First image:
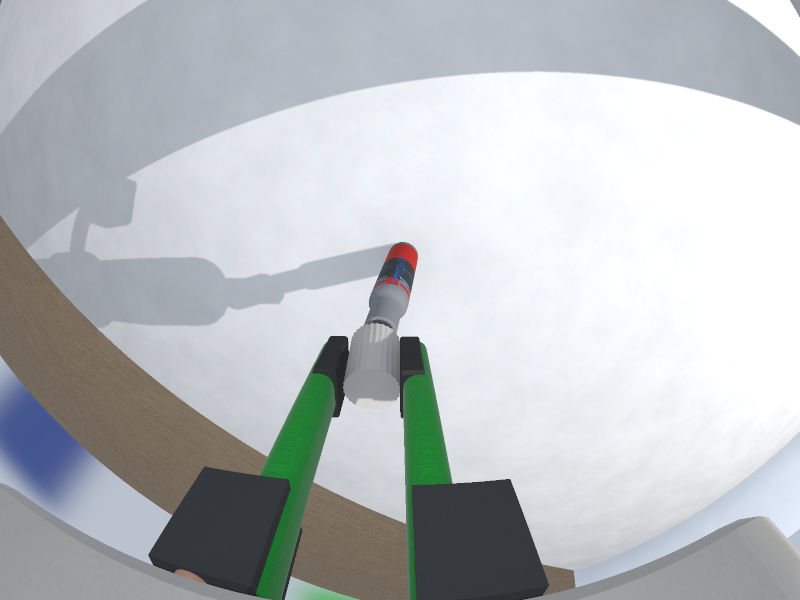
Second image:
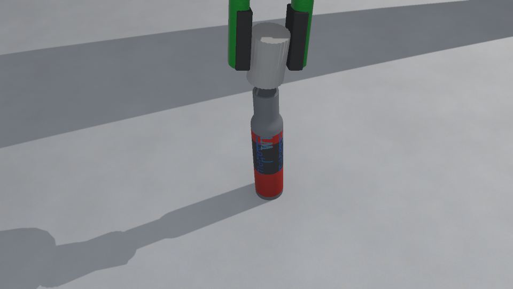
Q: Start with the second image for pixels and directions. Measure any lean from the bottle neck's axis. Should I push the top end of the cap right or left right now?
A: Left

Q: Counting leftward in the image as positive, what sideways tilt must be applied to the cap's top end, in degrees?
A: 7°
